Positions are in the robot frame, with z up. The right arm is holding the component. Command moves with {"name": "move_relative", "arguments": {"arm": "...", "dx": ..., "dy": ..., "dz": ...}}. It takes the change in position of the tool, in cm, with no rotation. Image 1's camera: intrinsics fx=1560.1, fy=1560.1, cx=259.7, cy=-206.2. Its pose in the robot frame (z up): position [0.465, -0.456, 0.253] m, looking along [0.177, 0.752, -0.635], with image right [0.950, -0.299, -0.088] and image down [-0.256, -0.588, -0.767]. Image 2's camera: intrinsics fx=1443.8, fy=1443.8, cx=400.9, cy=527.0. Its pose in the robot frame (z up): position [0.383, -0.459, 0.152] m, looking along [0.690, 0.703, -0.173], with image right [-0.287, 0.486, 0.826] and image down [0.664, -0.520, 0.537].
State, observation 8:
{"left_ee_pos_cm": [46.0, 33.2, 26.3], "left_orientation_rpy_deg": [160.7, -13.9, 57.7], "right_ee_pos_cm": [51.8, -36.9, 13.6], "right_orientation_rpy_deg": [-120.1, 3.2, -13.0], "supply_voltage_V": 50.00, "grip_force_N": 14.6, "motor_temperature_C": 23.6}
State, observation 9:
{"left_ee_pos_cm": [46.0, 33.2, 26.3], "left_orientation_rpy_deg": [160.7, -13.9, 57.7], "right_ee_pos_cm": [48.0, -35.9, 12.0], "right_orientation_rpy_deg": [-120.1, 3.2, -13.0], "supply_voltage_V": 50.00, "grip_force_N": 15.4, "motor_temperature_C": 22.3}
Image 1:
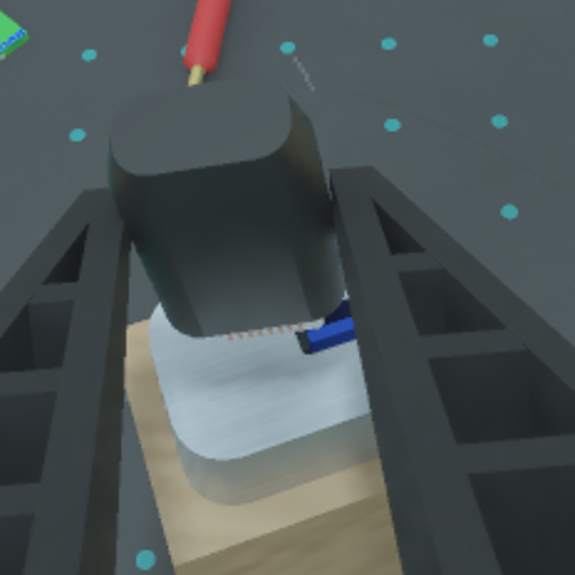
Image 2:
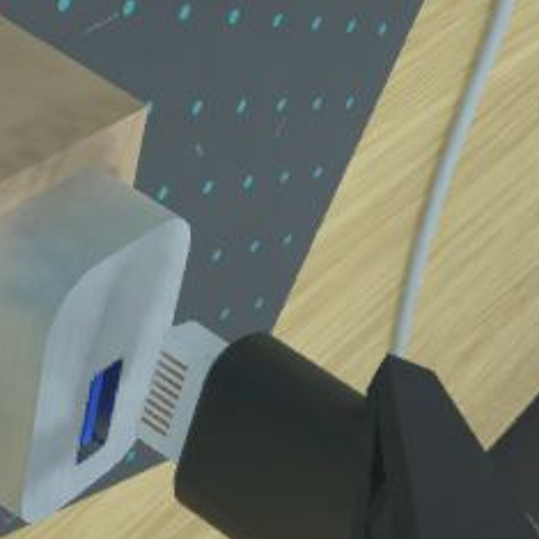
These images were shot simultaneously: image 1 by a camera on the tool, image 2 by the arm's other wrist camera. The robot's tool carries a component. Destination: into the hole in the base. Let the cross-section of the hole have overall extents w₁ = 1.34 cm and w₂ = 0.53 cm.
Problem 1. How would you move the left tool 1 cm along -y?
{"name": "move_relative", "arguments": {"arm": "left", "dx": 0.0, "dy": -1.0, "dz": 0.0}}
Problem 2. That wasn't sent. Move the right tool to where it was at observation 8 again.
{"name": "move_relative", "arguments": {"arm": "right", "dx": 3.8, "dy": -1.0, "dz": 1.6}}
